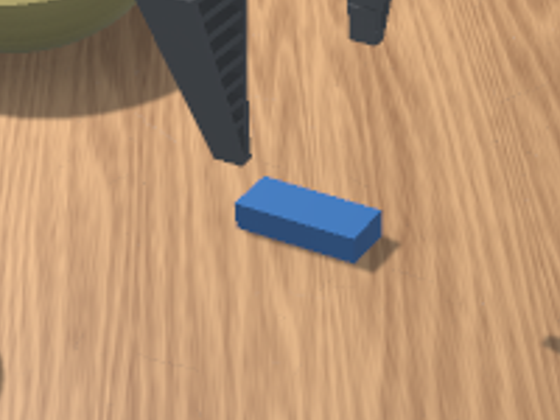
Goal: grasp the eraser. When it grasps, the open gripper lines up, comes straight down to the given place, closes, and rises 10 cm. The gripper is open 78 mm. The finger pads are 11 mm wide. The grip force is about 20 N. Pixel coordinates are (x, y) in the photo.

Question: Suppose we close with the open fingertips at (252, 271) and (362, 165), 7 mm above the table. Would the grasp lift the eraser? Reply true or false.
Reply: true
